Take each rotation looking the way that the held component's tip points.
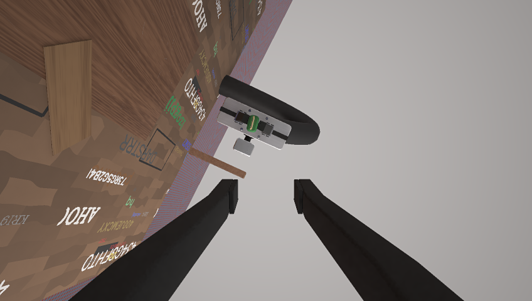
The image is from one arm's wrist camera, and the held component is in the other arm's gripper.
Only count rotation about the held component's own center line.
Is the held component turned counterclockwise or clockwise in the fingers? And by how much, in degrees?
clockwise, 10°
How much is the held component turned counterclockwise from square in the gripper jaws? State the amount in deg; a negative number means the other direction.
-10
